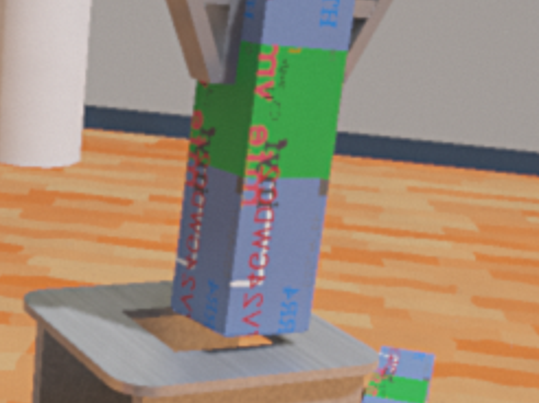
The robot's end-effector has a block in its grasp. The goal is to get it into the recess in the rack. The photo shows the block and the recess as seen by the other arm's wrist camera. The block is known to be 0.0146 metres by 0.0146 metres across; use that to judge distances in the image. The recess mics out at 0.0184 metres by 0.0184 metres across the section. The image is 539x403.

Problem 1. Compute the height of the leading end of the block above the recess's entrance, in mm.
2.1
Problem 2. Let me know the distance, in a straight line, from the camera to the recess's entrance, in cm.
20.3 cm
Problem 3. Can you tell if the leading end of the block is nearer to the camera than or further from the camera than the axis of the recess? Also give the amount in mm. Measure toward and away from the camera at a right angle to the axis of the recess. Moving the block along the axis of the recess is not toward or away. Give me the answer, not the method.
2.5 mm nearer
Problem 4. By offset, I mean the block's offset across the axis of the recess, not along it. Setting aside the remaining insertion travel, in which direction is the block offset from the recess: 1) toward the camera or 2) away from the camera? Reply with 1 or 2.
1
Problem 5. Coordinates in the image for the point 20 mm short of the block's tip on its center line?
(255, 187)
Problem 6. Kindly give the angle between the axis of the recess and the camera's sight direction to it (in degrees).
71
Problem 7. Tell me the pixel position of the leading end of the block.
(238, 321)
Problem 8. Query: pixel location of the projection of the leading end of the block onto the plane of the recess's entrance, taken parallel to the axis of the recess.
(236, 335)
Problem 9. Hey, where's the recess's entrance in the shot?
(201, 325)
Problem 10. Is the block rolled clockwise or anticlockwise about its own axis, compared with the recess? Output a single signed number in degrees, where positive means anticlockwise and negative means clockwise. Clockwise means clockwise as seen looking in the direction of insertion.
+4
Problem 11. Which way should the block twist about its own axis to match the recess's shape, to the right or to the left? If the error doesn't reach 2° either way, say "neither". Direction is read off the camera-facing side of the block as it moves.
left
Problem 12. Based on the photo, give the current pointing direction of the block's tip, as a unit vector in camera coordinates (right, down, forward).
[-0.11, 0.96, 0.24]
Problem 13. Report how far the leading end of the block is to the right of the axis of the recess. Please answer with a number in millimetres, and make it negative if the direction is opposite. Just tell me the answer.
+5.2
